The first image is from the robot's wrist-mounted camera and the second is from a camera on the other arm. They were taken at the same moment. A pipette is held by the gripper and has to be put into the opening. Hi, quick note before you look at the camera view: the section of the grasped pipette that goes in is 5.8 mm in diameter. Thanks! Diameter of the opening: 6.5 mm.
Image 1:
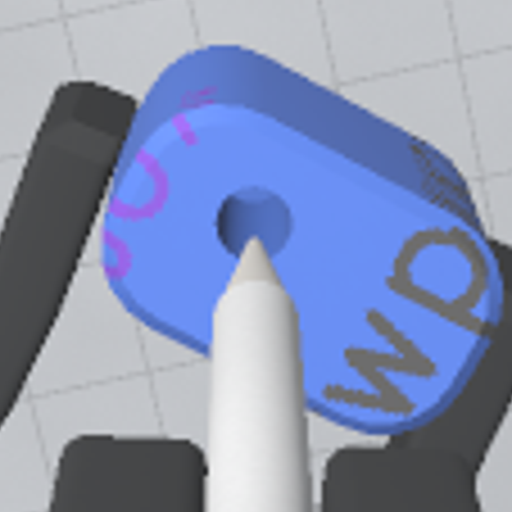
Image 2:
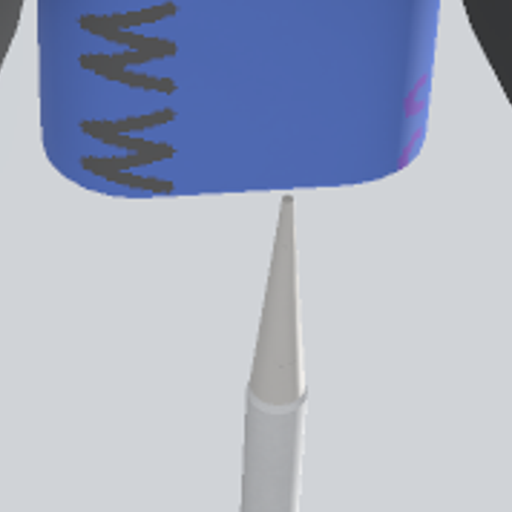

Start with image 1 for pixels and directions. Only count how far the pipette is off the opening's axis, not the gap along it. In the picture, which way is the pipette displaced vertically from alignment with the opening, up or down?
Up
